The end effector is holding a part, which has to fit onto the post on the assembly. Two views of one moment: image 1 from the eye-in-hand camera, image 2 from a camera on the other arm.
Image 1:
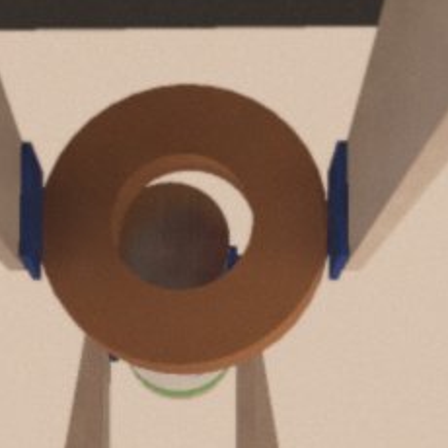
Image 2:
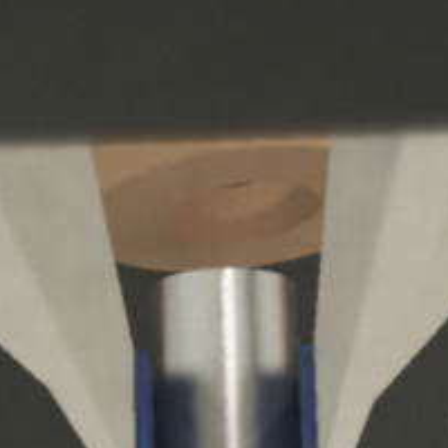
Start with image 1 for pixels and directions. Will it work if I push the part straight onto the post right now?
Not yet. Tilt the part's rear end 5.8° right and 3.5° down in the image, pivoting on its leading end. Shift the part 0.24 cm left and 0.14 cm up in the image. Then slide it straight on.
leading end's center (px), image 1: (187, 236)
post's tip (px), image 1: (170, 239)
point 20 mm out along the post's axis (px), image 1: (166, 203)
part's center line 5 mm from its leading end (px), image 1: (182, 225)
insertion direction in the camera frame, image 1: [0.02, 0.16, 0.99]
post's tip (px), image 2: (223, 288)
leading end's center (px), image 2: (242, 214)
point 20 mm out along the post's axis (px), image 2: (218, 114)
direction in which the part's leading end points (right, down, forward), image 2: [0.13, 0.97, -0.19]
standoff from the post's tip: 0.80 cm
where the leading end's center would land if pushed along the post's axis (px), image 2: (244, 284)
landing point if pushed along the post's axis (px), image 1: (187, 249)

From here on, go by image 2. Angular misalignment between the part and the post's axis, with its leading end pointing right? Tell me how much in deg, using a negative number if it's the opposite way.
+5.8

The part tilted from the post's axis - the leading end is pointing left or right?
right
